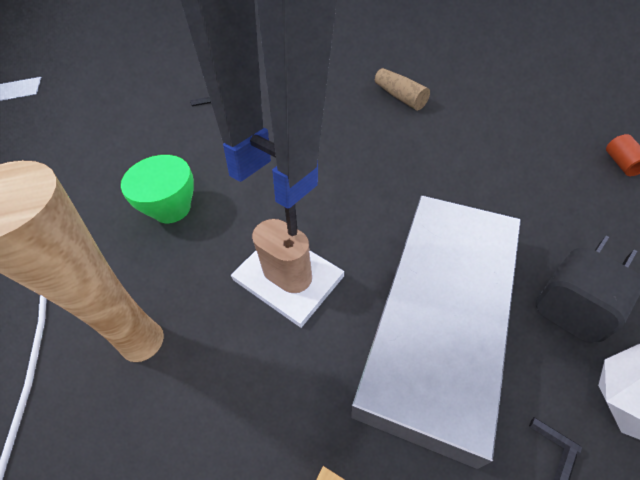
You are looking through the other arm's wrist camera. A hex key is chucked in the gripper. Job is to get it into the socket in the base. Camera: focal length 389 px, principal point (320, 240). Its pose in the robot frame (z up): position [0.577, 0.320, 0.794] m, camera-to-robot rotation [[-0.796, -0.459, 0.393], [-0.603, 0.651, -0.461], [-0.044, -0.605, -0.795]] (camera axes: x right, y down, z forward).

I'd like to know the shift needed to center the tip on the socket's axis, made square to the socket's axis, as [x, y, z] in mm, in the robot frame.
[-0.7, 4.4, 0.0]
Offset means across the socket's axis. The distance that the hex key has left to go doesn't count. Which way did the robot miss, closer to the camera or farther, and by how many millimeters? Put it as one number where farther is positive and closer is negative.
+3 mm
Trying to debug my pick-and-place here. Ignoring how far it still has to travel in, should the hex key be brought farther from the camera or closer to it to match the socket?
Closer
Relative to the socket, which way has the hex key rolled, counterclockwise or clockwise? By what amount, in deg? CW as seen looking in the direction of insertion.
Unclear from this view: probably between 23.0° clockwise and 6.0° counterclockwise. I'd look again from closer, or from another side.
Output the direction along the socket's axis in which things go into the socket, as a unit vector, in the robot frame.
[0.00, 0.00, -1.00]
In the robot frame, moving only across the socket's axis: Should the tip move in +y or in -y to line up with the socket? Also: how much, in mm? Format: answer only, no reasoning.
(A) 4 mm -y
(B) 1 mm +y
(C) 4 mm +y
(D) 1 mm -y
C
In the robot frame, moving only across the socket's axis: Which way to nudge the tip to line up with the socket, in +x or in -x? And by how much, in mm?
1 mm -x
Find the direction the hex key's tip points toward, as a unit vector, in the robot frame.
[0.00, 0.05, -1.00]
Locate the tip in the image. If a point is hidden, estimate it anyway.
(292, 232)
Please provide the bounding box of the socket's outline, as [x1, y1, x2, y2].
[283, 239, 293, 247]
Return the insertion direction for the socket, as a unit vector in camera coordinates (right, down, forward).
[0.04, 0.60, 0.80]
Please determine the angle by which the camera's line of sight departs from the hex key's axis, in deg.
40.7
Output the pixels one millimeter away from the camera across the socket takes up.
1.7
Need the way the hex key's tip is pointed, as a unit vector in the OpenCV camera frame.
[0.01, 0.63, 0.77]
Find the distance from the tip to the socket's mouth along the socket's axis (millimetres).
3
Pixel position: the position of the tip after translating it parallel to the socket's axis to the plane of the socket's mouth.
(293, 236)
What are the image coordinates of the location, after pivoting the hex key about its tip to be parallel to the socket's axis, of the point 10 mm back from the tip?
(290, 219)
